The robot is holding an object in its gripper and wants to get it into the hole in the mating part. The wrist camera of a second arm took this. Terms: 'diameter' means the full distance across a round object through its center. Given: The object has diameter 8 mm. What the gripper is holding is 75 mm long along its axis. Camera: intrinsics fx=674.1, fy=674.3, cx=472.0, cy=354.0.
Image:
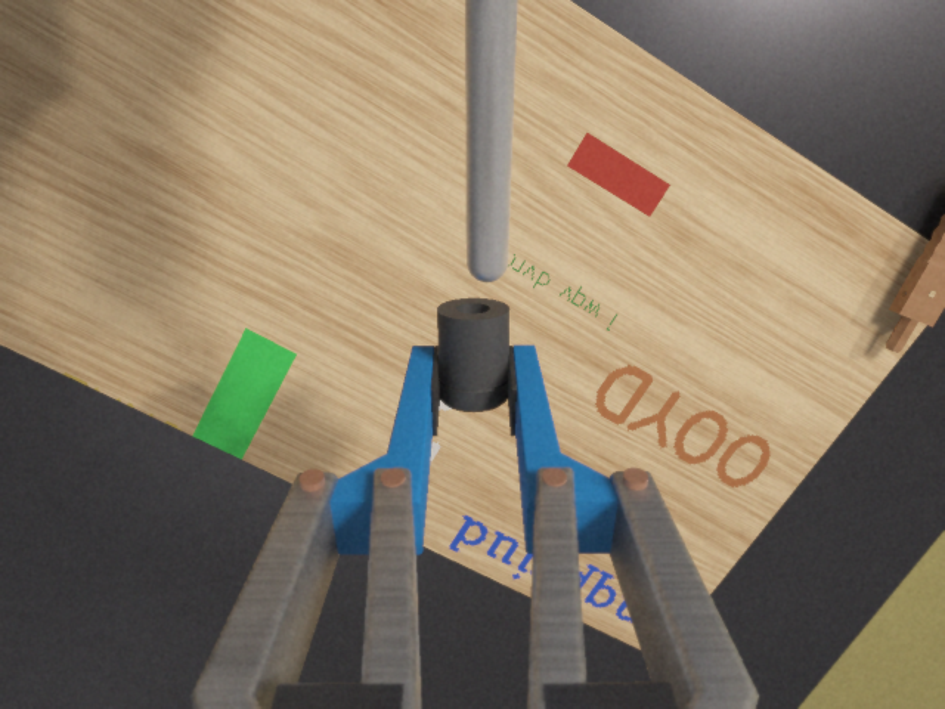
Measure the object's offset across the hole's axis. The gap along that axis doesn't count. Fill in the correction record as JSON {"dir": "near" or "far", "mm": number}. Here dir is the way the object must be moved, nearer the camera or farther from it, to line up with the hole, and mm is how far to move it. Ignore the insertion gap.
{"dir": "far", "mm": 27.8}
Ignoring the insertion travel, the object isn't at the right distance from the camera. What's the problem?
It's too close to the camera.
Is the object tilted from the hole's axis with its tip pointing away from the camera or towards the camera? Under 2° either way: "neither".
away
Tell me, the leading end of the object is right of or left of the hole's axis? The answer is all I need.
right
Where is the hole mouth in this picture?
(473, 308)
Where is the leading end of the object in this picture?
(486, 279)
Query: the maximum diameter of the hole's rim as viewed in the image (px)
34 px
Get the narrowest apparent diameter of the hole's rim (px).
10 px
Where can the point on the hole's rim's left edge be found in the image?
(456, 308)
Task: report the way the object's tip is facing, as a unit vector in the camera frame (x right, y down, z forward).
[0.00, 0.81, 0.59]
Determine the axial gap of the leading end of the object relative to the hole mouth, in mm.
14.7 mm
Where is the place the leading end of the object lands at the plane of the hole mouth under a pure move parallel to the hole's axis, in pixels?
(486, 349)
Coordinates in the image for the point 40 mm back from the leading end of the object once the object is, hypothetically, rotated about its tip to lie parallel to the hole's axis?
(487, 55)
